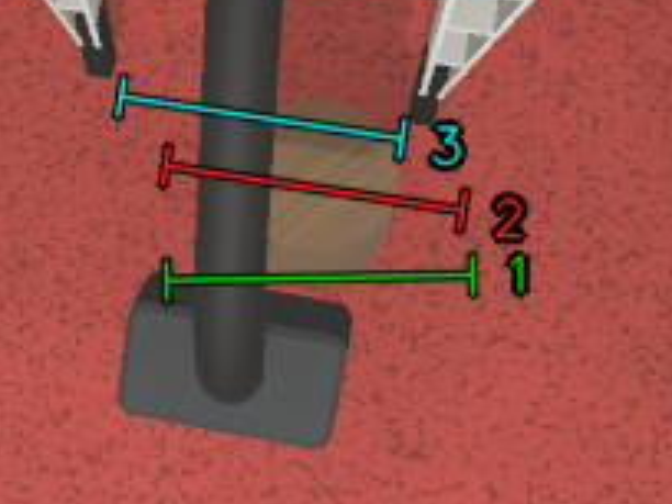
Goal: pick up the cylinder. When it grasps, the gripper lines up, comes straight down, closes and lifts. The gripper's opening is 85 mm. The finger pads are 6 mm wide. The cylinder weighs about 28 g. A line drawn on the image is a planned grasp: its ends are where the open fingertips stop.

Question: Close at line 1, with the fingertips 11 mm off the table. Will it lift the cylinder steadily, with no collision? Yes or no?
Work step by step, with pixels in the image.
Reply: Open fingertips: (166, 280) and (472, 274)
Way in: clear.
The fingers overlap it by 21 mm from their tips.
They meet a corner or a slope.
That's too steep for friction to hold.
Answer: No
